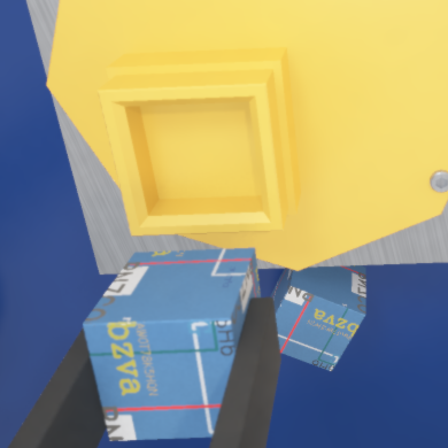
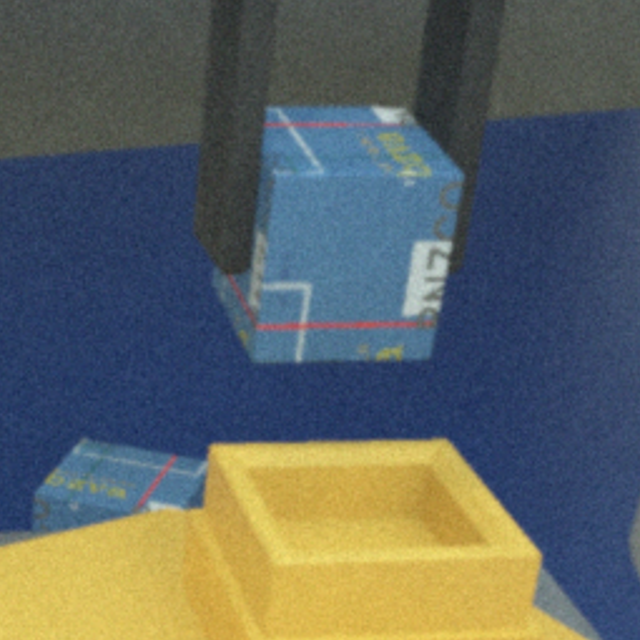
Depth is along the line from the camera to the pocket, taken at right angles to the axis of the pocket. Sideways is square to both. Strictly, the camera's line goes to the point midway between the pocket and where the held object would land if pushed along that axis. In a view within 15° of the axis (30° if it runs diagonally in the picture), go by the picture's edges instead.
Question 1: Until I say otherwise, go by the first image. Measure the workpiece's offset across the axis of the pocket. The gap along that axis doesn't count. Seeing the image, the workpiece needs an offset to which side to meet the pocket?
The left

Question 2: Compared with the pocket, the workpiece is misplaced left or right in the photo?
Right

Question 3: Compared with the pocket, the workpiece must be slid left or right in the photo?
Left

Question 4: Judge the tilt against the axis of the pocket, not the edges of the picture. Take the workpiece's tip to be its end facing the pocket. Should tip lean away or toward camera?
toward

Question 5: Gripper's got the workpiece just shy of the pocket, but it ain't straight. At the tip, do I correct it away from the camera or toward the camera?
Toward

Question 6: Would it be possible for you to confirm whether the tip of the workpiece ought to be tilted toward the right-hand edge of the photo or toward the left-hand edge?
It ought to be tilted toward the left-hand edge.

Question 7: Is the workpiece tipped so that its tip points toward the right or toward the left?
Its tip points toward the right.

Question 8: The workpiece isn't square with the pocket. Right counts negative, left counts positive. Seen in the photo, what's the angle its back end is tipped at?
2.0°

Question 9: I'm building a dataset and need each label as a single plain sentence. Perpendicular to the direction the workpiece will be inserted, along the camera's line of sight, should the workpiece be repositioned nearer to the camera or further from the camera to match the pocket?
It should be repositioned nearer to the camera.
